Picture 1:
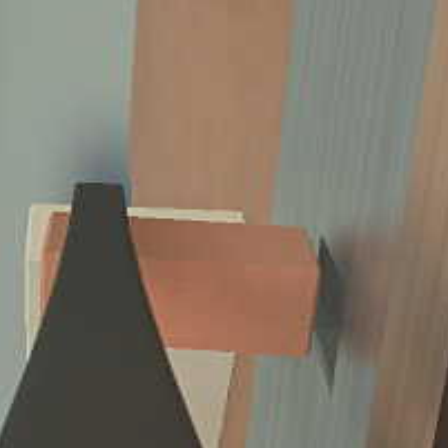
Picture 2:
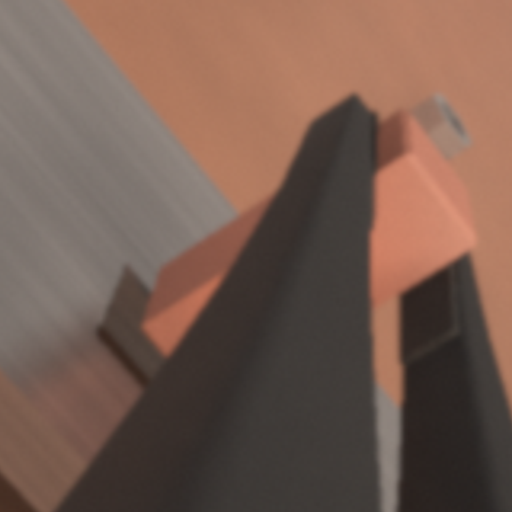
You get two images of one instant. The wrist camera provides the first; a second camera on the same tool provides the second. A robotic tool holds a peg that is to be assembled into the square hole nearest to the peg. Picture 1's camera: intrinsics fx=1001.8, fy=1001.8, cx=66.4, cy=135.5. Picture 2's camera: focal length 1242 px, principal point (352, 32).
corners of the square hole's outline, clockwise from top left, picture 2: (128, 268), (203, 355), (182, 428), (98, 334)
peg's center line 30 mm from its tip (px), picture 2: (421, 184)
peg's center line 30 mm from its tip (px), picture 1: (63, 274)
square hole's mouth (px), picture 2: (154, 345)
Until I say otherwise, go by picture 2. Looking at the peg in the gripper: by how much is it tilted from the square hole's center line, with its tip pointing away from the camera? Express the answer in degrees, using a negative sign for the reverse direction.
-2
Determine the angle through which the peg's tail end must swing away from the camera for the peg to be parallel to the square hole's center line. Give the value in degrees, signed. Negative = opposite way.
-2
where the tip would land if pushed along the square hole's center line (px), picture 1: (324, 291)
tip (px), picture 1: (309, 290)
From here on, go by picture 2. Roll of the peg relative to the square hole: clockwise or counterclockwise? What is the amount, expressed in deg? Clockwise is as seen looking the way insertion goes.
counterclockwise, 2°
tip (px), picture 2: (182, 338)
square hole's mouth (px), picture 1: (326, 310)
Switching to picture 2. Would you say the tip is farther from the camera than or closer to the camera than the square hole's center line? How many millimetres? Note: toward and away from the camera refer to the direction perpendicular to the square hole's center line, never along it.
farther, 2.2 mm
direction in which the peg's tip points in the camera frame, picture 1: [1.00, 0.06, -0.05]
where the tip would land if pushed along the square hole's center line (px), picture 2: (167, 347)
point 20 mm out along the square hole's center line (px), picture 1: (160, 304)
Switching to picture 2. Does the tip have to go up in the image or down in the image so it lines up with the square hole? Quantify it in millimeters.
up, 0.9 mm
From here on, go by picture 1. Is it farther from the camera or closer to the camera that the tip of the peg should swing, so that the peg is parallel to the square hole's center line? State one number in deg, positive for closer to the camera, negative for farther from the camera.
-1
